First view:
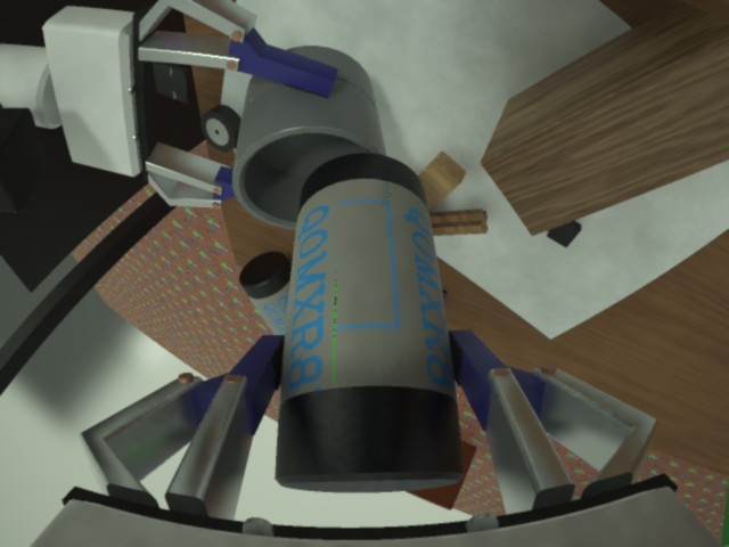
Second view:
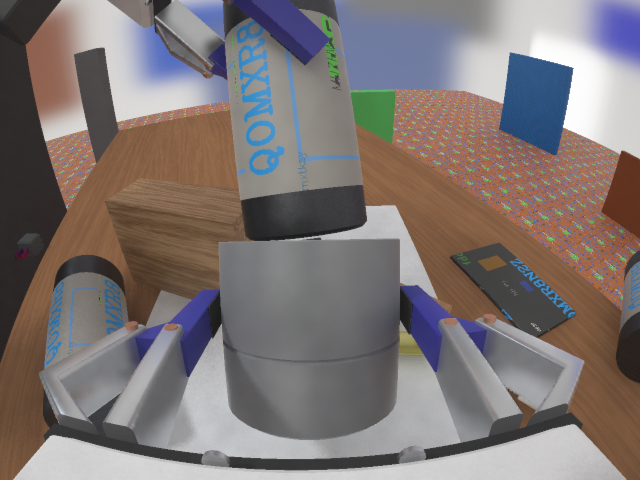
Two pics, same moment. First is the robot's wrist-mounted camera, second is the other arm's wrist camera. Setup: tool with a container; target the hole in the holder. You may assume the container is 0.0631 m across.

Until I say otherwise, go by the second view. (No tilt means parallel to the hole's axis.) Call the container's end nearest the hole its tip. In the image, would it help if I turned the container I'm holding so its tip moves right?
No
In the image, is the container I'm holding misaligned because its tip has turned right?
Yes
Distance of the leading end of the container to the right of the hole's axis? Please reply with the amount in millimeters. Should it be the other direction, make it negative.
-1.1
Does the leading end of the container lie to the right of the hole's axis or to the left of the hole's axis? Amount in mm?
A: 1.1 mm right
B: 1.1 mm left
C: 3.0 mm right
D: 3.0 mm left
B
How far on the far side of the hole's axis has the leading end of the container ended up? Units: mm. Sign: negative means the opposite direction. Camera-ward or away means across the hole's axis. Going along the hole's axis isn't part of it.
26.4
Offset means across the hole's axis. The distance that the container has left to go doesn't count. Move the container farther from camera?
No
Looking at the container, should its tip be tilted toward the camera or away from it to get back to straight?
toward
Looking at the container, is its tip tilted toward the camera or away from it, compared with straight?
away
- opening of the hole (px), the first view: (311, 187)
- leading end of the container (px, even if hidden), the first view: (363, 200)
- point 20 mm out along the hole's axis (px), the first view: (312, 219)
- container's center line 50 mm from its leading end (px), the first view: (365, 282)
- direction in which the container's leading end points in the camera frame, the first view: [-0.01, -0.81, 0.59]
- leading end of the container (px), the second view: (306, 231)
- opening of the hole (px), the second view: (309, 240)
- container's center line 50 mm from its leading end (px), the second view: (294, 135)
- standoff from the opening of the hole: 4.9 mm
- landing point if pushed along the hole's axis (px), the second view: (306, 240)
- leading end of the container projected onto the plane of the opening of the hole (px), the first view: (362, 193)
